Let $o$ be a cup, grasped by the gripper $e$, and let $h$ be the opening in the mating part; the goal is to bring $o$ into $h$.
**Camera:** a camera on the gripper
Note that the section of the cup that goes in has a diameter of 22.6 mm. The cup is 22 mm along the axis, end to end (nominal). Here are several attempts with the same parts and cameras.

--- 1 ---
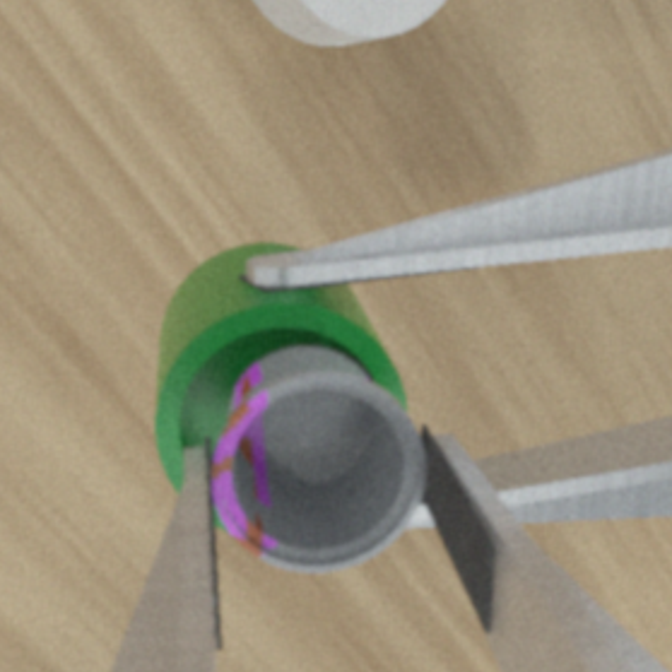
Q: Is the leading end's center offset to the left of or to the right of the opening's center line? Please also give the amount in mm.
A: 3.3 mm right

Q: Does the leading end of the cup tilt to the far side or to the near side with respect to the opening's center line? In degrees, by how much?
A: 0°
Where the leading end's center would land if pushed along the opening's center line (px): [303, 419]
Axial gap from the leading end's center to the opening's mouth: 0.2 mm

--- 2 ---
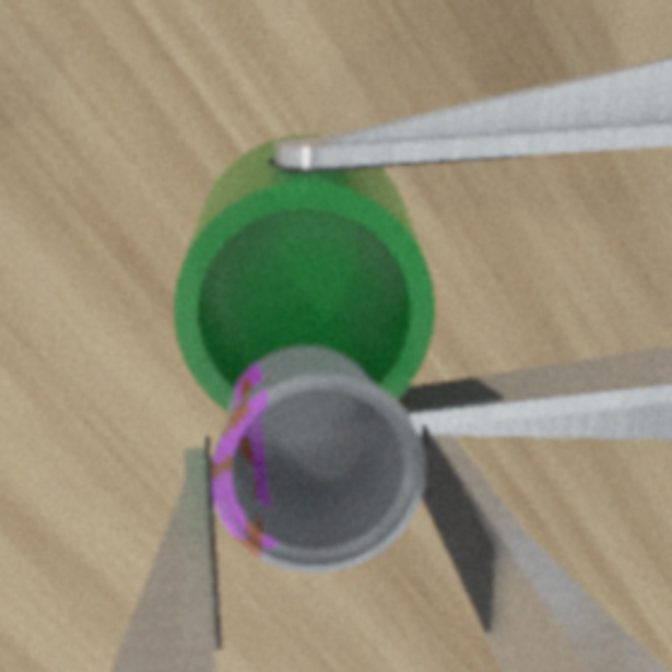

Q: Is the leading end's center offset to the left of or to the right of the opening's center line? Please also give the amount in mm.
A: 0.1 mm left

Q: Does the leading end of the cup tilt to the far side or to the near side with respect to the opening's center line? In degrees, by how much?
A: 2° to the far side
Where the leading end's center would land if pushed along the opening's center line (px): [303, 414]
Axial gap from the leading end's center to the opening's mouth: 2.1 mm
